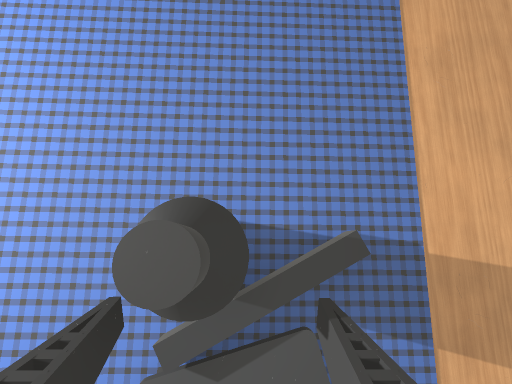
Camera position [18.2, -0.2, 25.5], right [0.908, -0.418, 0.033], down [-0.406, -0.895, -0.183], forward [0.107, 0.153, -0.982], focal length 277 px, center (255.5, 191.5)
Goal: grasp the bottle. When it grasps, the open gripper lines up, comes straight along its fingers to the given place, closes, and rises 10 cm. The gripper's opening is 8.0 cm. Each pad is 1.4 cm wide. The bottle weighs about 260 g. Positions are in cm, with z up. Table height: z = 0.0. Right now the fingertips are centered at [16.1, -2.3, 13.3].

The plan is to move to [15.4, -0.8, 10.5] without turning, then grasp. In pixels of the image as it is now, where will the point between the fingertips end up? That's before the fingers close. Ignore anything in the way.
[203, 277]

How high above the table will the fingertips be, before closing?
10.5 cm

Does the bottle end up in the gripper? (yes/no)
yes

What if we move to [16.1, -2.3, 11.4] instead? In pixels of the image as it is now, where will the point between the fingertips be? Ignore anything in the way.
[224, 302]
